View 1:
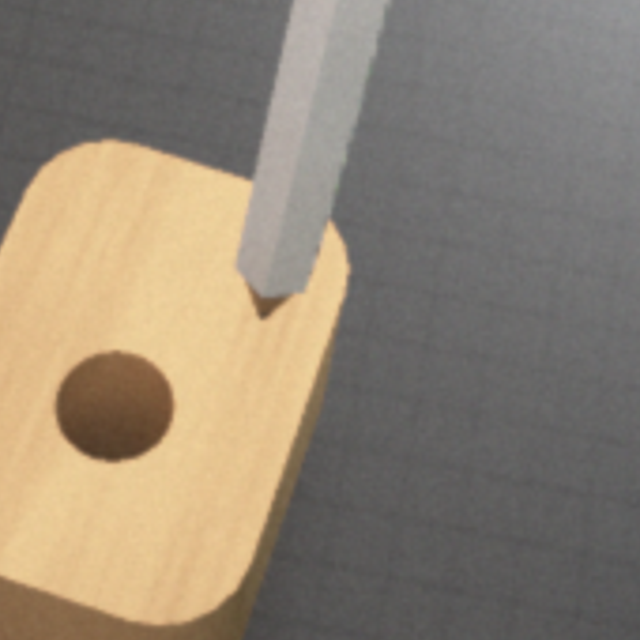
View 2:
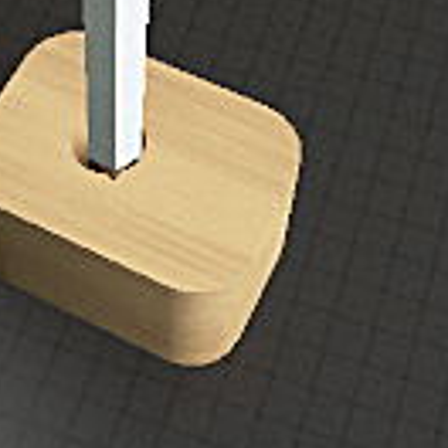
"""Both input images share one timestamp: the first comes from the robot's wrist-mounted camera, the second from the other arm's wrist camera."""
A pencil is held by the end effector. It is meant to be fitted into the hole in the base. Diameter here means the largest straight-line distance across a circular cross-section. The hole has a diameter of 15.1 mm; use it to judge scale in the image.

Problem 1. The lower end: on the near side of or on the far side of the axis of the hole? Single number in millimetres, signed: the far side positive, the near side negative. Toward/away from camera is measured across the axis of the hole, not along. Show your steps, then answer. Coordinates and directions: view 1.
View 1: lower end at (262, 316), hole at (114, 405)
View 2: lower end at (113, 177), hole at (108, 141)
Let g be the gap along the axis, d the offset away from view 1's camera, and s the offset to the right in view 1
s ≈ 17.3 mm
In view 1 it looks 10.4 mm out along the axis: 0.4 g + 0.92 d - 0.07 s = 10.4
In view 2 it looks -6.6 mm out along the axis: 0.51 g - 0.22 d - 0.83 s = -6.6
Solving: g = 17.4 mm, d = 5.1 mm
Answer: 5.1
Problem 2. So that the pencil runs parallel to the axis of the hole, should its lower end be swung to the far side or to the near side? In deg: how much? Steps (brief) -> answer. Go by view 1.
If it were straight, the pencil would be seen about 26° from end-on
It's seen about 28° from end-on
Its tail end leans 28 - 26 = 2° to the far side, so its lower end points to the near side
Answer: 2 degrees to the far side
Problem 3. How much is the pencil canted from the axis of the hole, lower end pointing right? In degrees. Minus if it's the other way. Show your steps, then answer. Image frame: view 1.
Lower end at (262, 316)
50 mm back along its center line: (319, 90)
If it were straight, that would be at (290, 104)
The difference has a component of 28.3 px right
At about 9.67 px/mm, that's 28.3 / 9.67 = 2.9 mm
Its tail end leans asin(2.9 / 50) = 3° that way, so its lower end points left
Answer: -3
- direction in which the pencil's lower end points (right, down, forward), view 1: [-0.14, 0.60, 0.79]
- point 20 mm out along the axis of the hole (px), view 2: (105, 86)
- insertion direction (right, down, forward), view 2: [0.01, 0.55, 0.83]
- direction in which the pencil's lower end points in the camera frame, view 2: [-0.02, 0.50, 0.87]
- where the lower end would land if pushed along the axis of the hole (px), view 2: (115, 222)
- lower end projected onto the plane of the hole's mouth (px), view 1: (254, 376)
